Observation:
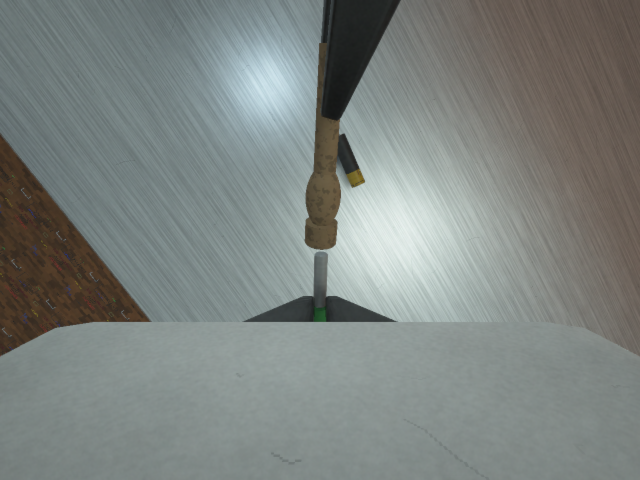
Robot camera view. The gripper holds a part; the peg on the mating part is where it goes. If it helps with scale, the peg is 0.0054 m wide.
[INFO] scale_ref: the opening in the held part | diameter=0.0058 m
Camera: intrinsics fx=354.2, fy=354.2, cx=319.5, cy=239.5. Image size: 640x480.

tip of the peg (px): (321, 253)
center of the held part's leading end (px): (320, 242)
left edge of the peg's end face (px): (315, 252)
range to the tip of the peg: 13.9 cm
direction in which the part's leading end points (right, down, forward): [-0.05, 0.88, 0.46]
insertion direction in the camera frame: [-0.03, 0.96, 0.28]
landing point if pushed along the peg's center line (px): (320, 251)

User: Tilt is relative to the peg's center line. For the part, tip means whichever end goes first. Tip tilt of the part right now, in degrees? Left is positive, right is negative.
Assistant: +2°

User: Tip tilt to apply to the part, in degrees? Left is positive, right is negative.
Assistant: -2°

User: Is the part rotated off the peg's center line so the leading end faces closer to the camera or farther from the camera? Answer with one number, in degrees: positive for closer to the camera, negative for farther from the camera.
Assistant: -11

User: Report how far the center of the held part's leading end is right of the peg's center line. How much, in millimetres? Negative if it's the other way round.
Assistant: -0.4
